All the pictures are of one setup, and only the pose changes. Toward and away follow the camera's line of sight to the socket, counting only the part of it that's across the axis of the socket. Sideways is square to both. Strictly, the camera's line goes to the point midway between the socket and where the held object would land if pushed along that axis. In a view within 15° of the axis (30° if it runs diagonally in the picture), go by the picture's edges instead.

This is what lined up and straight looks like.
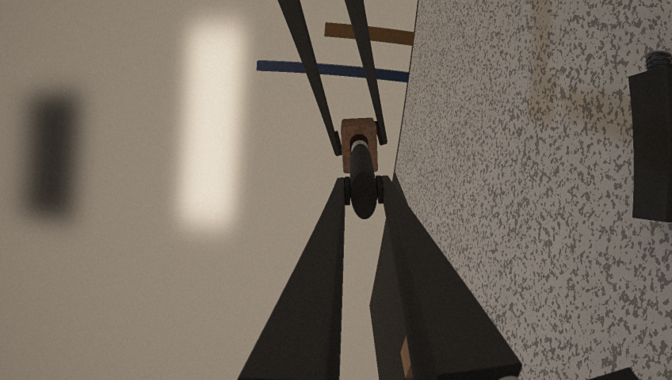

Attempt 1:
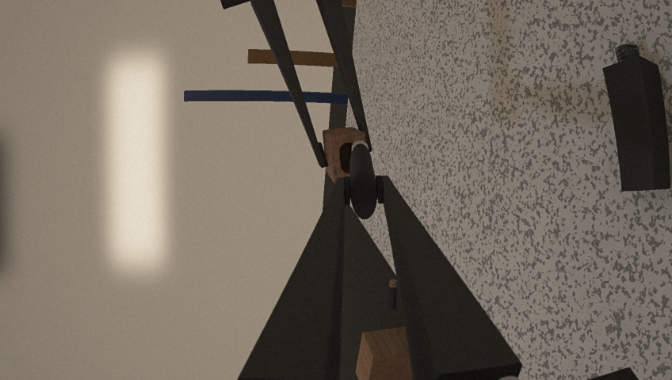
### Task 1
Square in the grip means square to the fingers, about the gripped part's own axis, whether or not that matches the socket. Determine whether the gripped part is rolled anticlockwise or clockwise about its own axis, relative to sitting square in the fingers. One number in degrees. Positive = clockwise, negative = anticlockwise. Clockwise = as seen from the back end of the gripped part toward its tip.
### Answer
0

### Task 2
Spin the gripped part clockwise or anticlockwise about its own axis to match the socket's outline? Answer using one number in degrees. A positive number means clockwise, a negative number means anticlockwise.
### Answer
-1
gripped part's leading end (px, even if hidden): [359, 153]
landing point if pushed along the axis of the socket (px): [358, 151]
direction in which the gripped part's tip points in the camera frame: [0.04, -0.34, 0.94]

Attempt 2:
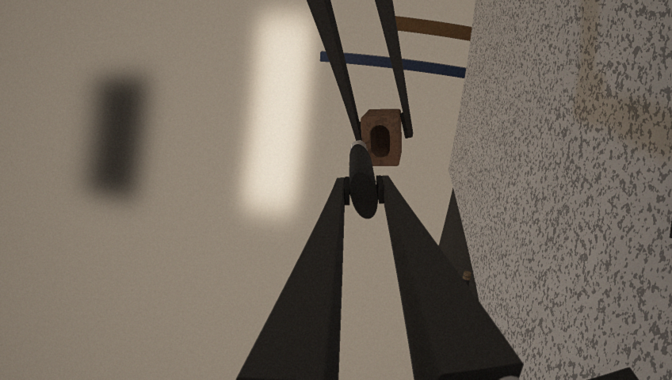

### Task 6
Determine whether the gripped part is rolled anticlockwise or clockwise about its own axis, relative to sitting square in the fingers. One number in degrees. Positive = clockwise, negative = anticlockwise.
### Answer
-10

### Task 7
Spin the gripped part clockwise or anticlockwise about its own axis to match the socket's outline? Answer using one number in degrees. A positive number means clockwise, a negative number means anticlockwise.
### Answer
+10
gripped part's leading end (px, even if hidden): [360, 153]
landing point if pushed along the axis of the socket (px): [360, 153]
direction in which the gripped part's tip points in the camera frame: [0.04, -0.34, 0.94]
